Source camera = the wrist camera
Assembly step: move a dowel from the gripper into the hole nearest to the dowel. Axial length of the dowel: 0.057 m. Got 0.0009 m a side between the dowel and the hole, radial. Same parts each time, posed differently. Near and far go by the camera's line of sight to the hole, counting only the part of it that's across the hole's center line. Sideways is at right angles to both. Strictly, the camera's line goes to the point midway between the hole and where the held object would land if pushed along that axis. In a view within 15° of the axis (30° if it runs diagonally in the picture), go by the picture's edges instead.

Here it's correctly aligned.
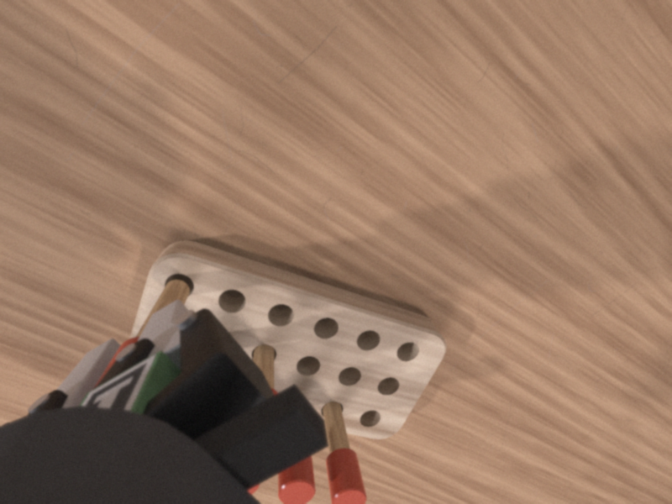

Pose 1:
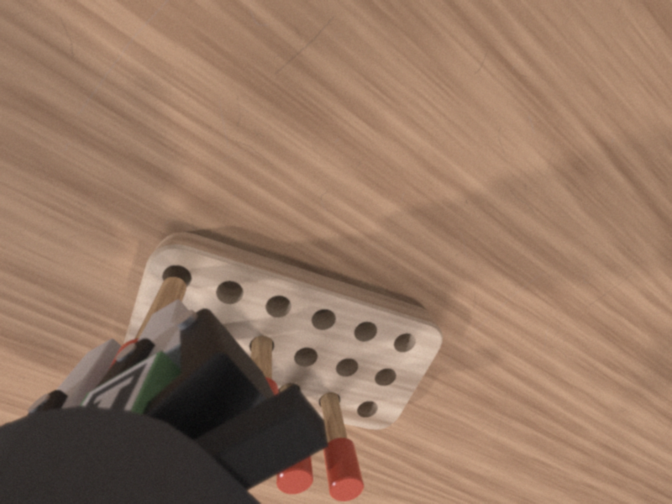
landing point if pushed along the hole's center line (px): [177, 281]
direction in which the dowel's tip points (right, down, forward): [-0.18, -0.40, 0.90]

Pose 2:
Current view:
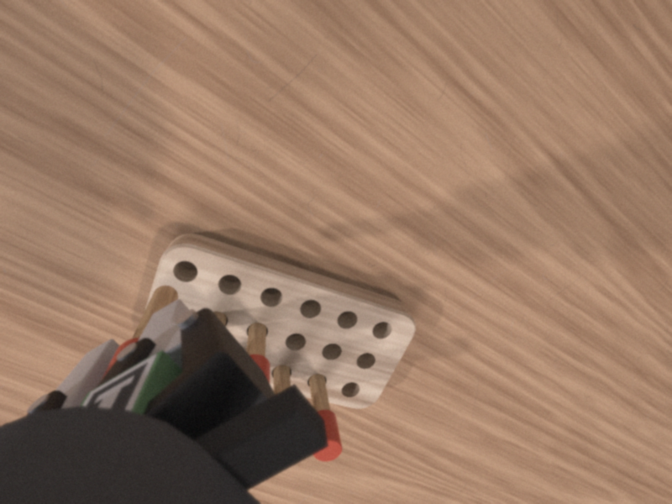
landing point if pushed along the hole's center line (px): [184, 263]
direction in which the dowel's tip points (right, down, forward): [-0.24, -0.33, 0.91]

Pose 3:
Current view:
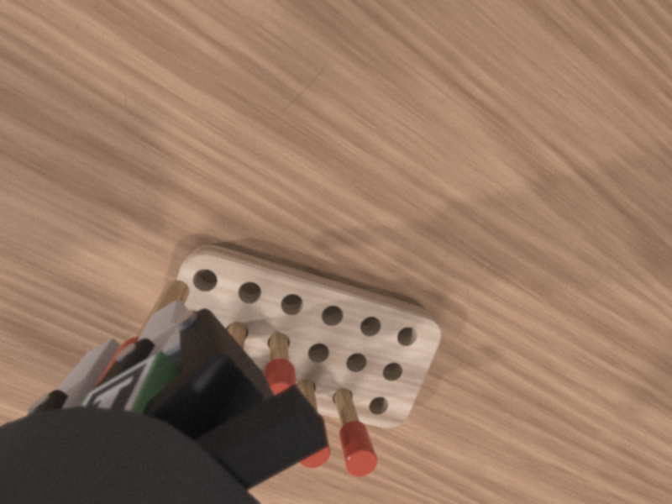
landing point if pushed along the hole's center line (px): [192, 269]
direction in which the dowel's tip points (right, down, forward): [-0.15, -0.37, 0.92]

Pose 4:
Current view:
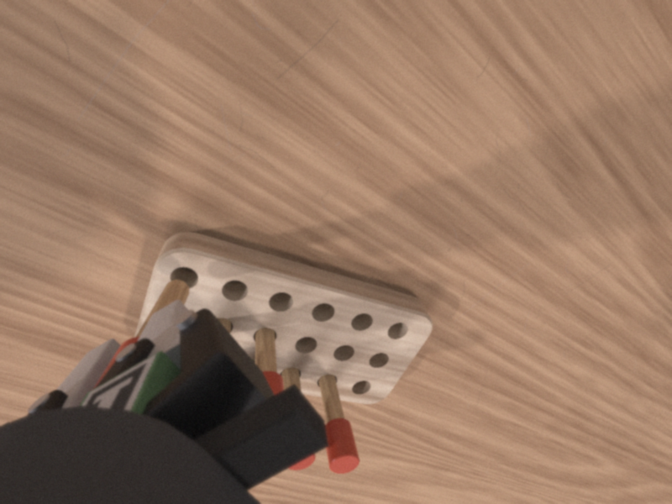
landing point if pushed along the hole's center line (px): [182, 275]
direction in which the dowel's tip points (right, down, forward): [-0.15, -0.37, 0.92]

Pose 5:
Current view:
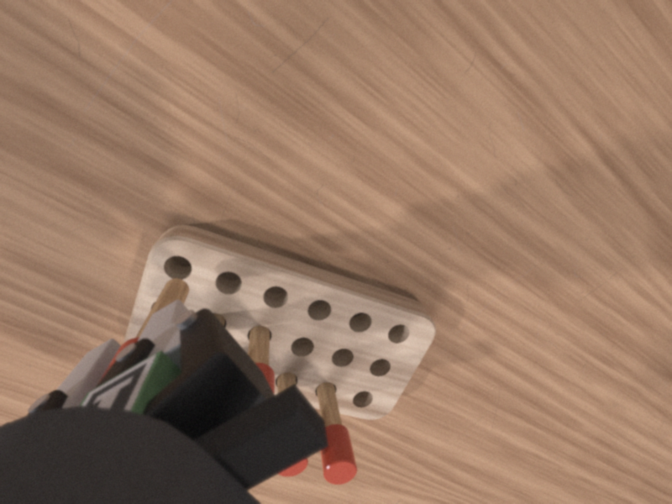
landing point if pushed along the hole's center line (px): [184, 275]
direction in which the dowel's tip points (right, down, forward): [-0.15, -0.38, 0.91]

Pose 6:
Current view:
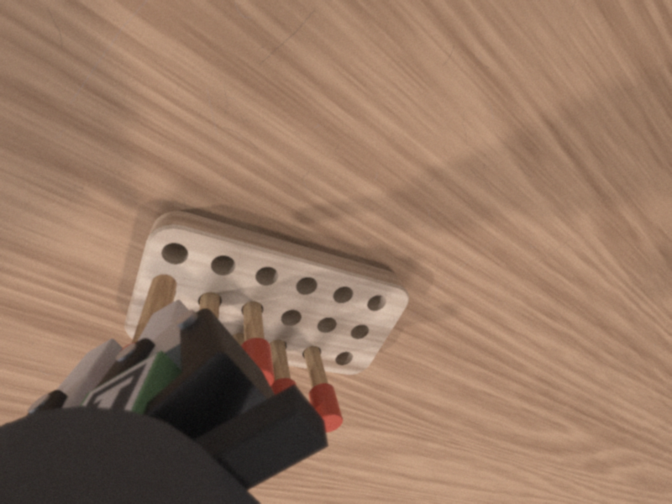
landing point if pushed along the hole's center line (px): [173, 251]
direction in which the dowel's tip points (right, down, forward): [-0.25, -0.45, 0.86]

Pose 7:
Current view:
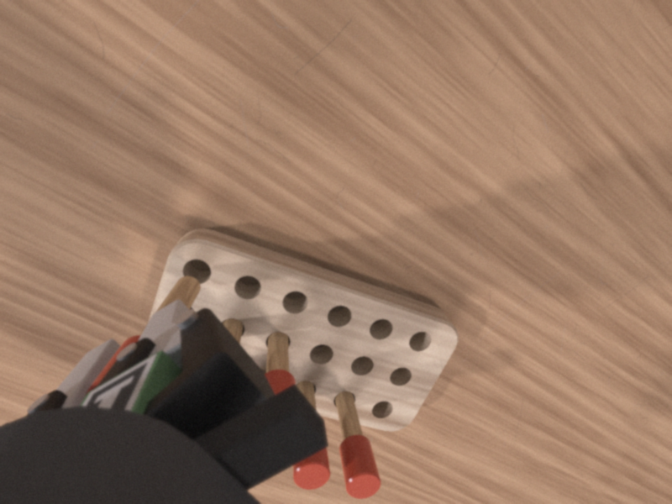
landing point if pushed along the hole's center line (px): [193, 278]
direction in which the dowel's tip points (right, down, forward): [-0.06, -0.39, 0.92]
